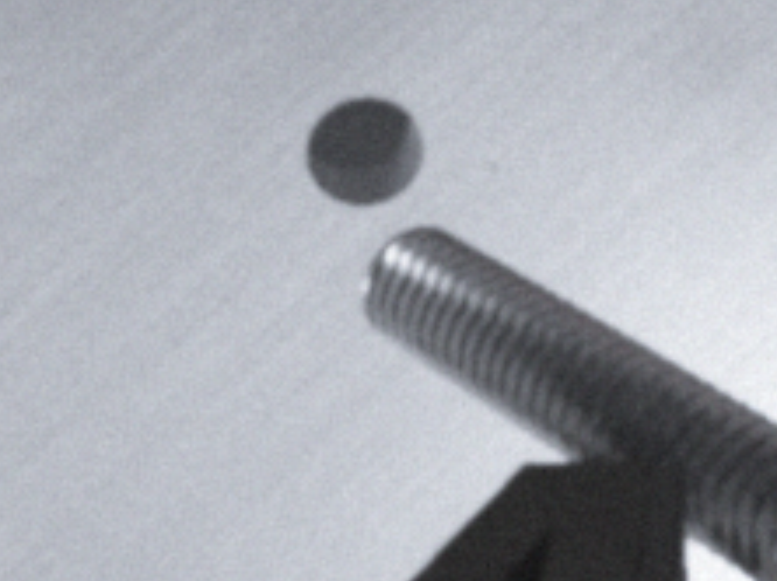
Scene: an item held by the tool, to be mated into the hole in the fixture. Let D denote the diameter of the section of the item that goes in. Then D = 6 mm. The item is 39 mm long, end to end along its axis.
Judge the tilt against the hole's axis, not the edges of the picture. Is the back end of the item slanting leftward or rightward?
It slants rightward.

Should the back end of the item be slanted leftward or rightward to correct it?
It should be slanted leftward.

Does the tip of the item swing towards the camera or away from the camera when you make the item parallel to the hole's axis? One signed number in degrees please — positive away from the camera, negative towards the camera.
8

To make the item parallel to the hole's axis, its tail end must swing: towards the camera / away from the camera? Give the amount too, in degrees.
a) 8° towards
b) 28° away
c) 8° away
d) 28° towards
a

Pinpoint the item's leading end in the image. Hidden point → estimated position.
[409, 280]

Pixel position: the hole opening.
[365, 152]

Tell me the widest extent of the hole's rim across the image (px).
119

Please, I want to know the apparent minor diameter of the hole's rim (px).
108

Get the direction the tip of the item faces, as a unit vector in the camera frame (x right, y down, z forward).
[-0.68, -0.26, 0.69]

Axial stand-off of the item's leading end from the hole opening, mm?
19.1 mm

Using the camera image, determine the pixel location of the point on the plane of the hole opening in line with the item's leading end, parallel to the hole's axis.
[365, 149]

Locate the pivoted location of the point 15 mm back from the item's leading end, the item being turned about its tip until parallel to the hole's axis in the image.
[457, 419]
